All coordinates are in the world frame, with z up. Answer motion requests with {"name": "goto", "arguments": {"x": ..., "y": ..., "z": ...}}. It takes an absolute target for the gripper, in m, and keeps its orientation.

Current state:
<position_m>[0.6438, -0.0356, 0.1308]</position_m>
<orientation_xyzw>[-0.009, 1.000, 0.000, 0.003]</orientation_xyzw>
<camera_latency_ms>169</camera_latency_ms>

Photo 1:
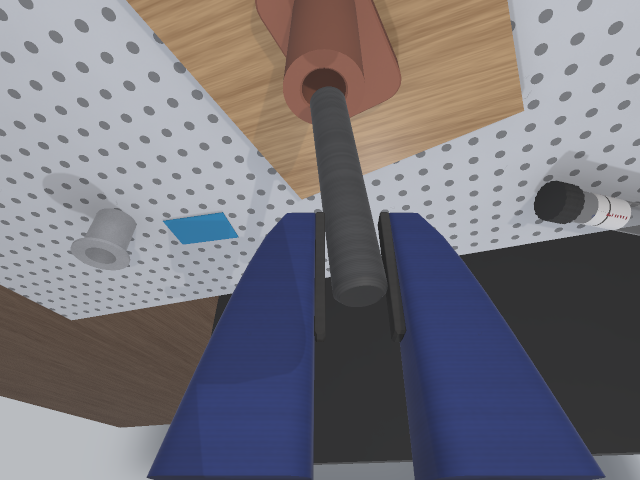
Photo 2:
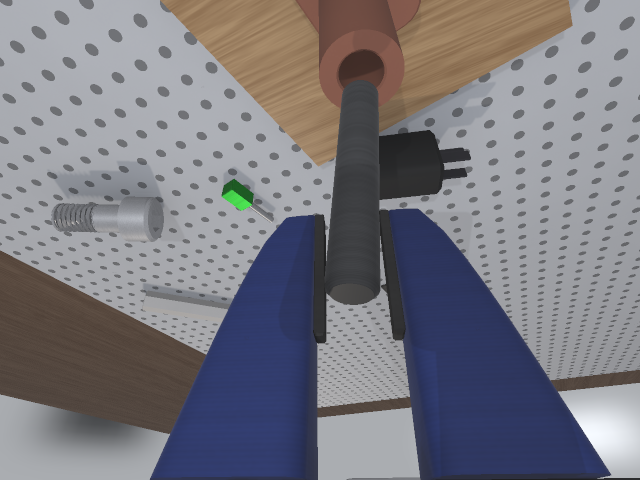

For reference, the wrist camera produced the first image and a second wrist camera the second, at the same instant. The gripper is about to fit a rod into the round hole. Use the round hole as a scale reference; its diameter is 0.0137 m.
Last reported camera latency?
169 ms
